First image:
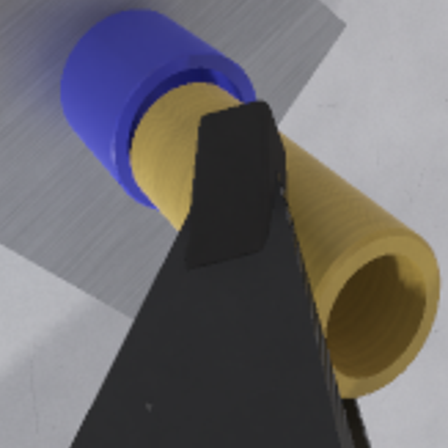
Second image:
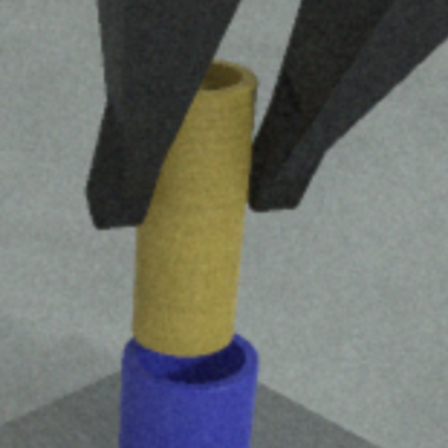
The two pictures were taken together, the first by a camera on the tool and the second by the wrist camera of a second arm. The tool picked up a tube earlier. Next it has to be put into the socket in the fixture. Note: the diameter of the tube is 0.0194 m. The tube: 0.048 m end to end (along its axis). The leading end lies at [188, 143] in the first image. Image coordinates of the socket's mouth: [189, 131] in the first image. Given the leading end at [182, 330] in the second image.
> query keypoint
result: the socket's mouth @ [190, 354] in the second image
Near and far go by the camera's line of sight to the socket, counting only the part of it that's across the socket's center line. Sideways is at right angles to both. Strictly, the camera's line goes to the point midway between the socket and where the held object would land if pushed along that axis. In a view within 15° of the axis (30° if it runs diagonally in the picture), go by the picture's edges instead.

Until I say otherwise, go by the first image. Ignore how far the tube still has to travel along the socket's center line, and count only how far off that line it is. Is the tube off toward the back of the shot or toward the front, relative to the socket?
Toward the front
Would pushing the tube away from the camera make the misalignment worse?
No
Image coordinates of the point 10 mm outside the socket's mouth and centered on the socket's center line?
[216, 156]
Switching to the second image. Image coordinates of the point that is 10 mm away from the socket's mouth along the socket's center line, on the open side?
[193, 309]
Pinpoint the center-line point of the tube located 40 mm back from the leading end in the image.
[197, 124]
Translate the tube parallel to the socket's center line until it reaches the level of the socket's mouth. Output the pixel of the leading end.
[180, 363]
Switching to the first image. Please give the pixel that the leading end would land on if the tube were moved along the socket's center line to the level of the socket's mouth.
[169, 125]
